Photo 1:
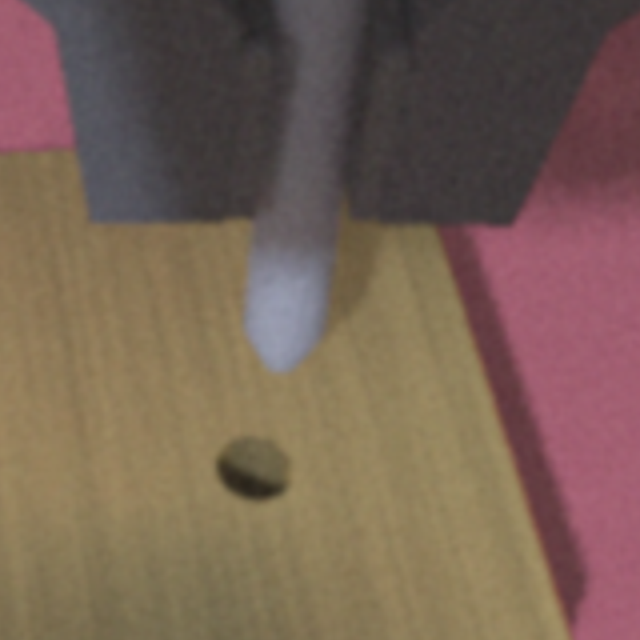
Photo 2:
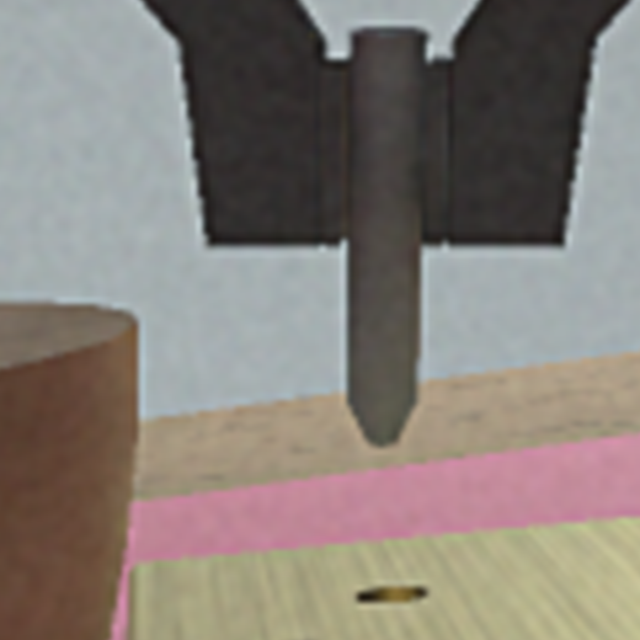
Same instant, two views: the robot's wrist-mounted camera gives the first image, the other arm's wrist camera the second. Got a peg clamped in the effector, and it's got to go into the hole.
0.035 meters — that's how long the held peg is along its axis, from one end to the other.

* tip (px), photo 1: (280, 360)
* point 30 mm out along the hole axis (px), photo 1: (318, 237)
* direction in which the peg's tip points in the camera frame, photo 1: [0.01, 0.60, 0.80]
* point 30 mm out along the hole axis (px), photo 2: (370, 265)
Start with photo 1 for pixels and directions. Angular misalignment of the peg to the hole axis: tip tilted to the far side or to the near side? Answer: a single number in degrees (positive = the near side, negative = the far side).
6
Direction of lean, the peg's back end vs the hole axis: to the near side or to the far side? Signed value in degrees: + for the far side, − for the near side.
6
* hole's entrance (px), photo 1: (254, 468)
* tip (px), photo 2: (381, 442)
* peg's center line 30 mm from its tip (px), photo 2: (387, 97)
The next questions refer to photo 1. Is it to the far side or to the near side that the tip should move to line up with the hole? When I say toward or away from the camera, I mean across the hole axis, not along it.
near side
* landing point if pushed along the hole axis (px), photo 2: (391, 597)
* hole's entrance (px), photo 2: (391, 594)
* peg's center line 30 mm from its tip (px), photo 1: (315, 28)
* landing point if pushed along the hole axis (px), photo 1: (253, 460)
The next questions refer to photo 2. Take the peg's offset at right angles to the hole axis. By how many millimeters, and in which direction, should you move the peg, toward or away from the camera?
0.9 mm away from the camera
